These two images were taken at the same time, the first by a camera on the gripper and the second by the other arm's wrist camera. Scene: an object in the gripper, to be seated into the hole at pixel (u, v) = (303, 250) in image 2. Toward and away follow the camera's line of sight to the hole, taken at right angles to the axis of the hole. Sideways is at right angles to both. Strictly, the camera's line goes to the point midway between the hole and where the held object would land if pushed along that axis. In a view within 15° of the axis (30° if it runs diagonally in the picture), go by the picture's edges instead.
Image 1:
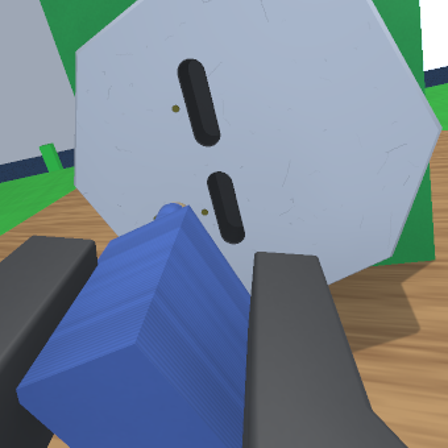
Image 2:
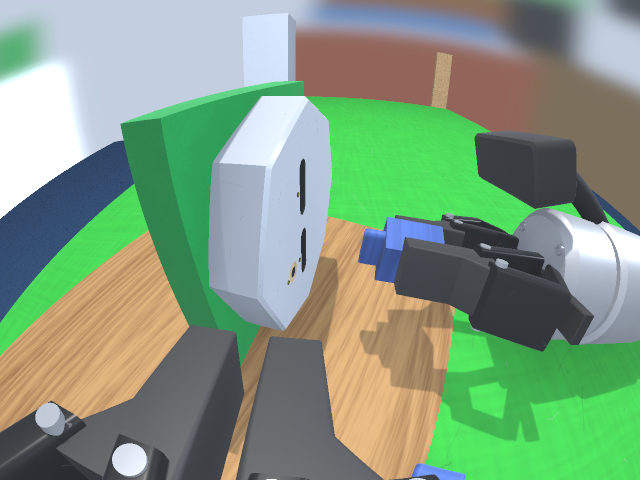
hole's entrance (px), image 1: x=226, y=209
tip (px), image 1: x=194, y=241
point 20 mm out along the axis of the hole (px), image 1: x=210, y=254
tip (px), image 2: x=361, y=246
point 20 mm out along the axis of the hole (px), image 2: x=346, y=258
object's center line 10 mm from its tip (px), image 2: x=384, y=250
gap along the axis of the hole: 26 mm
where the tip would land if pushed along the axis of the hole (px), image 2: x=303, y=236
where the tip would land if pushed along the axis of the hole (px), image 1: x=219, y=185

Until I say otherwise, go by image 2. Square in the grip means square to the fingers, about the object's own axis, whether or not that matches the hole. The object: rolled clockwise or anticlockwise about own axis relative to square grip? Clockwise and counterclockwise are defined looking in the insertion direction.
anticlockwise

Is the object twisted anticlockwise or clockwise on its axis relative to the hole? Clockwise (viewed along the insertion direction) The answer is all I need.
anticlockwise

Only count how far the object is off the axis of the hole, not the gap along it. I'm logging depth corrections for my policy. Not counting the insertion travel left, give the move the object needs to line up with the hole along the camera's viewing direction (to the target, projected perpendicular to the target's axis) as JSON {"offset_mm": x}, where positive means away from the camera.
{"offset_mm": 5}

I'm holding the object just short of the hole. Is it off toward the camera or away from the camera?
It's off toward the camera.

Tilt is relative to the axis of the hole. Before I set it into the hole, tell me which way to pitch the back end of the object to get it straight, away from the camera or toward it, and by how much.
Toward the camera by 5°

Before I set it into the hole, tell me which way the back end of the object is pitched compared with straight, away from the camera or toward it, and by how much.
Away from the camera by 5°

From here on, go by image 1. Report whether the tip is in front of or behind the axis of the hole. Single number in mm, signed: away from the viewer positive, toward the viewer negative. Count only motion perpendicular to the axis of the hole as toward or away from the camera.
-7

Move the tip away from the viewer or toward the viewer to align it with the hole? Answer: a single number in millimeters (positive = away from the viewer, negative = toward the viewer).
7

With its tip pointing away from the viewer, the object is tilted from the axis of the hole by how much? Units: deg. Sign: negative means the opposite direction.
-1
